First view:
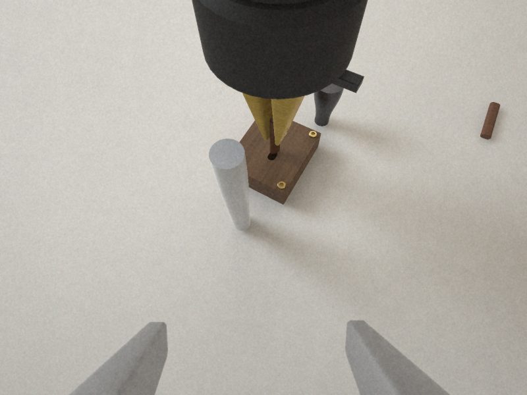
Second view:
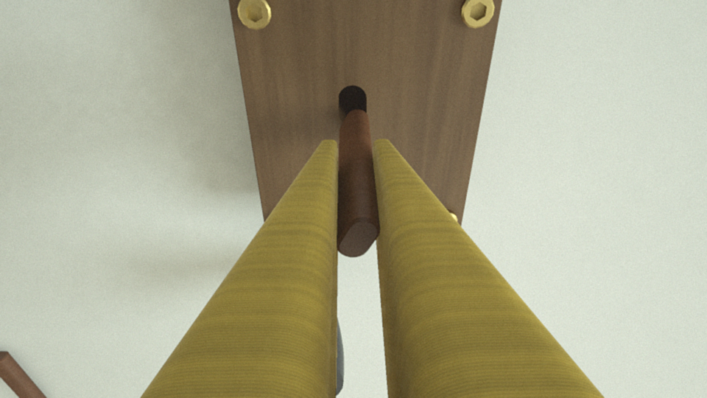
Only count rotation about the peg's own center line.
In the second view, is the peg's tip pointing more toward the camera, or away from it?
Away
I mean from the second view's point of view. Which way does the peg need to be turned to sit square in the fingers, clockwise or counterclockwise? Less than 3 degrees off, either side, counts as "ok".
Counterclockwise
